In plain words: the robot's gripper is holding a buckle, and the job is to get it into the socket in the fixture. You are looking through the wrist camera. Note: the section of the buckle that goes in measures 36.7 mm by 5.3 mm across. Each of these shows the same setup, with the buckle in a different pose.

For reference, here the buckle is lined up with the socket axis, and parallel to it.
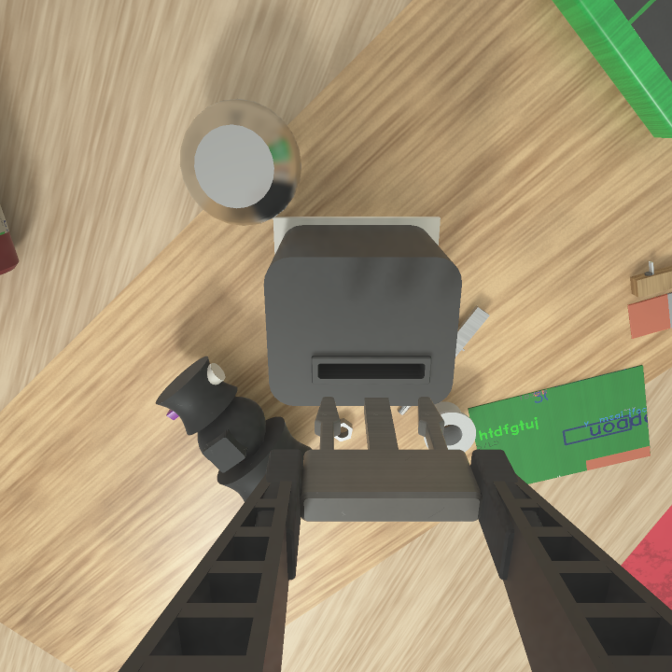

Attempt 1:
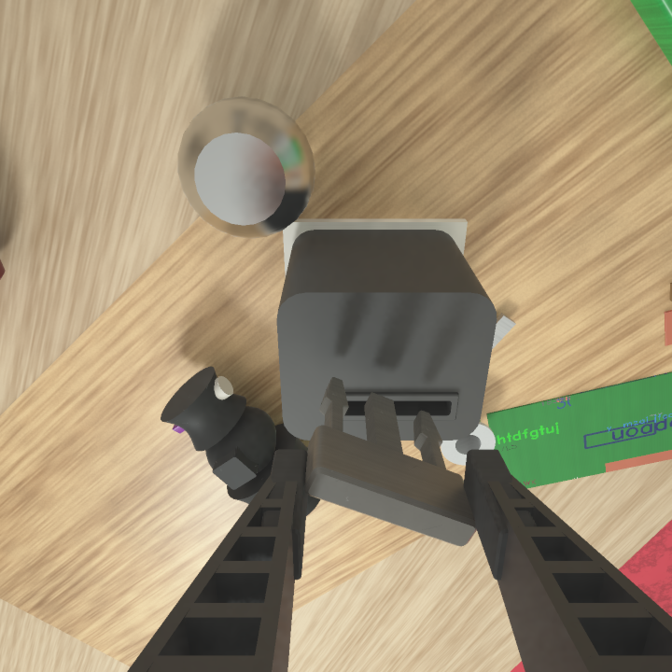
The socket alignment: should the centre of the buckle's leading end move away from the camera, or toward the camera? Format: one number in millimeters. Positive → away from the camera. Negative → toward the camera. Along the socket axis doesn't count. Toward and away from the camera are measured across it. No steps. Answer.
8
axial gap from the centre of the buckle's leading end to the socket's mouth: 6 mm
